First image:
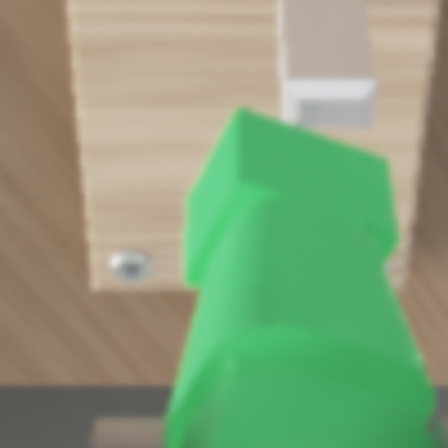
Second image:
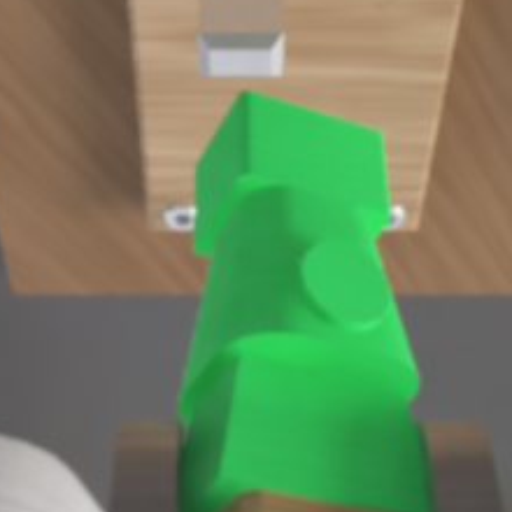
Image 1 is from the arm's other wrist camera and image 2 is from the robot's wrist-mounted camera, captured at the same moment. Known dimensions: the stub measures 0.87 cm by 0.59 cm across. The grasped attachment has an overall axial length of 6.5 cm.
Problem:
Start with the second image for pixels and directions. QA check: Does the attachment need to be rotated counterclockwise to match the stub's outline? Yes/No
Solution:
Yes
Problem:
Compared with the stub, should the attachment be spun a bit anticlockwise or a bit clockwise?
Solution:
anticlockwise
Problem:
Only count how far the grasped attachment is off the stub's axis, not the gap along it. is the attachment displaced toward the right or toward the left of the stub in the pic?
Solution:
toward the right
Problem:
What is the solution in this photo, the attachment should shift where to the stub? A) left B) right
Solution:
A
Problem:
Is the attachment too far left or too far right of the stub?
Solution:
right
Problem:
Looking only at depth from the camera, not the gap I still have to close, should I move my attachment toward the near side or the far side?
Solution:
Toward the near side.
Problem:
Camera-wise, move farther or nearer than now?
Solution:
Nearer
